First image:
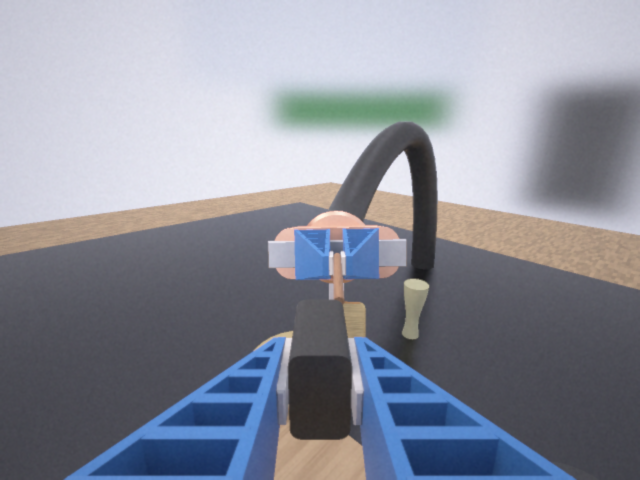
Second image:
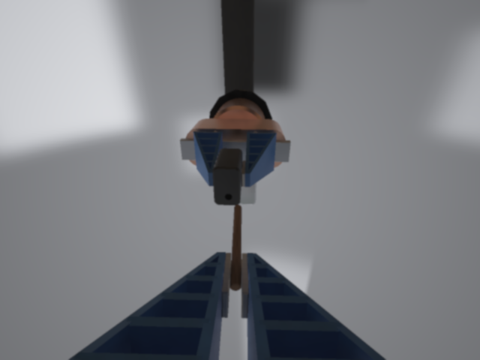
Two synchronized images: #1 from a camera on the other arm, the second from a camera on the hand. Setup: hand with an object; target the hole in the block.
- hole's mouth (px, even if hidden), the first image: [322, 315]
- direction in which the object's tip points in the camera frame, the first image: [-0.04, 0.29, -0.96]
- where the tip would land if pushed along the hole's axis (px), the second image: [239, 197]

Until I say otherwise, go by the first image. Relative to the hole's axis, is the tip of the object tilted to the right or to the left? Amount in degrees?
left, 2°

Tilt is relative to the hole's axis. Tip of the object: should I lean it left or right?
Right.

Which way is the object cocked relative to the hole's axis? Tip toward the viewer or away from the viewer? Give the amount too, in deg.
away, 1°
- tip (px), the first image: [338, 301]
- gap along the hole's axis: 1.12 cm
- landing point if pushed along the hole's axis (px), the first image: [340, 316]

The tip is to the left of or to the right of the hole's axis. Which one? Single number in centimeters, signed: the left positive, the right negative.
-0.63

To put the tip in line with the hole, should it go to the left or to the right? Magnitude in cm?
left, 0.63 cm
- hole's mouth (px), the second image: [228, 196]
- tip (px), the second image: [237, 207]
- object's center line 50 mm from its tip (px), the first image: [337, 256]
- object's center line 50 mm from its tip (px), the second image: [235, 286]
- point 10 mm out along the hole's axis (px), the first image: [322, 302]
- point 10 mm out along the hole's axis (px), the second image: [226, 206]

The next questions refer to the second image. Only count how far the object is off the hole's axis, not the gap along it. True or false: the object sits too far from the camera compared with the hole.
False

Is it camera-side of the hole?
Yes.
